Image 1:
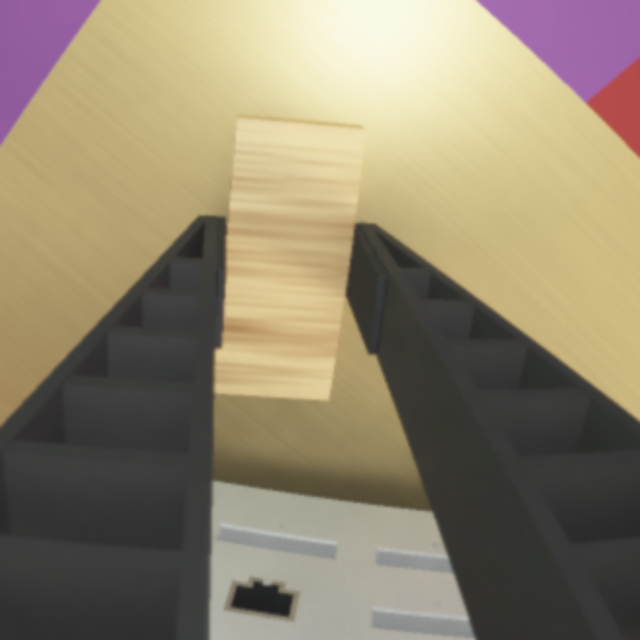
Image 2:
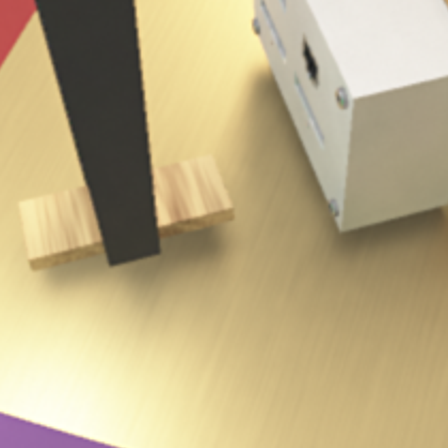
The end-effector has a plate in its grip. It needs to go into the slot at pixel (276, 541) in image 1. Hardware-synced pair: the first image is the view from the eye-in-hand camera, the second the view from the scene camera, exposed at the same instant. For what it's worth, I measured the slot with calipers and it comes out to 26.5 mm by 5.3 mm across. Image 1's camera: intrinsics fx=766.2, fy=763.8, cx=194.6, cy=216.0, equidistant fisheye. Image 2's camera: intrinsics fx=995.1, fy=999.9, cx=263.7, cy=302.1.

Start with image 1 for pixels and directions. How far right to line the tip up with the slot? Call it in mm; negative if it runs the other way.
5.8
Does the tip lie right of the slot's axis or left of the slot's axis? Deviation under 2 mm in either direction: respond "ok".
Left
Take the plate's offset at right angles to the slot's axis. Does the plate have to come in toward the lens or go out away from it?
in
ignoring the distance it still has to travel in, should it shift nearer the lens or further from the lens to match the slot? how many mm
nearer the lens, 17.2 mm
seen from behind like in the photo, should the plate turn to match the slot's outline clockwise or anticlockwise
clockwise
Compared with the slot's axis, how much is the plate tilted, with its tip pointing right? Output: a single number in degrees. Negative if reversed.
-1
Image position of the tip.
[270, 392]
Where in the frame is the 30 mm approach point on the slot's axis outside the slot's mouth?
[292, 432]
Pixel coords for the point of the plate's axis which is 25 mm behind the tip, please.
[282, 290]
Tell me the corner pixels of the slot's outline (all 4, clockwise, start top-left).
[221, 524], [335, 543], [334, 557], [216, 538]
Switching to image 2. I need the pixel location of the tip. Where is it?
[223, 186]
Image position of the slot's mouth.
[308, 110]
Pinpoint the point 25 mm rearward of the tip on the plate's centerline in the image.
[144, 206]
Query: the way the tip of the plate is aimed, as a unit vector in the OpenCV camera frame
[0.96, -0.26, 0.12]
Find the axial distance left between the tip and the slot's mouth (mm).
29.4 mm
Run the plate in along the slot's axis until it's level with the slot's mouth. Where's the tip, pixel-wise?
[314, 163]
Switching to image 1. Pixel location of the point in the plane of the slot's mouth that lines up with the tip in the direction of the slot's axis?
[258, 494]
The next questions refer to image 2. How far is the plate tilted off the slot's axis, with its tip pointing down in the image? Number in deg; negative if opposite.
0
